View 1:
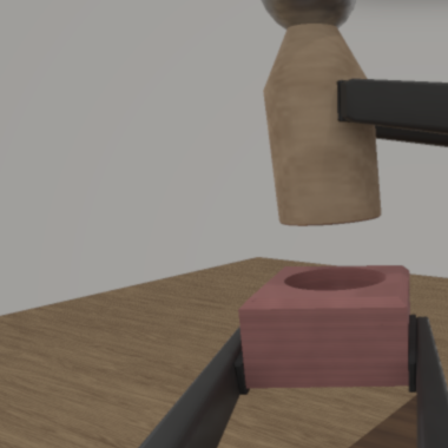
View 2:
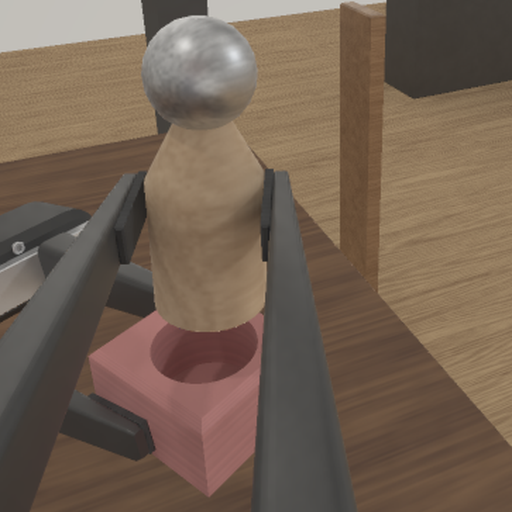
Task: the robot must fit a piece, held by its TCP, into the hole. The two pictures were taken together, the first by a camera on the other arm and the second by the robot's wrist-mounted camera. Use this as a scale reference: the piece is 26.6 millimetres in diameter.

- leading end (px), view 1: (331, 219)
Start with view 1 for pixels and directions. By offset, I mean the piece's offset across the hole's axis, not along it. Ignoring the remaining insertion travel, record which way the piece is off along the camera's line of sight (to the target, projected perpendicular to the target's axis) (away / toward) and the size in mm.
Away, 3 mm
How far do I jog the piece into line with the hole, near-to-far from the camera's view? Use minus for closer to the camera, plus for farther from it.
-3 mm
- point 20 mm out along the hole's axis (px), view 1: (331, 201)
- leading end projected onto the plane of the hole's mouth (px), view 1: (334, 275)
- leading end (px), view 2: (211, 297)
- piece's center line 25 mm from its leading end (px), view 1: (321, 119)
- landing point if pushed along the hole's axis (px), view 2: (216, 347)
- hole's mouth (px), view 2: (204, 344)
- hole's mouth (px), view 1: (336, 278)
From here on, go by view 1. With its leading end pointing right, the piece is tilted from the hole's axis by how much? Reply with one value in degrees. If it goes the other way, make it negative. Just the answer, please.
2.5
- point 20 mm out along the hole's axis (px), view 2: (197, 278)
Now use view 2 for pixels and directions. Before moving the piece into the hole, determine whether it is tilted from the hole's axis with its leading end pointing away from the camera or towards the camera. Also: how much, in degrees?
1.6° towards
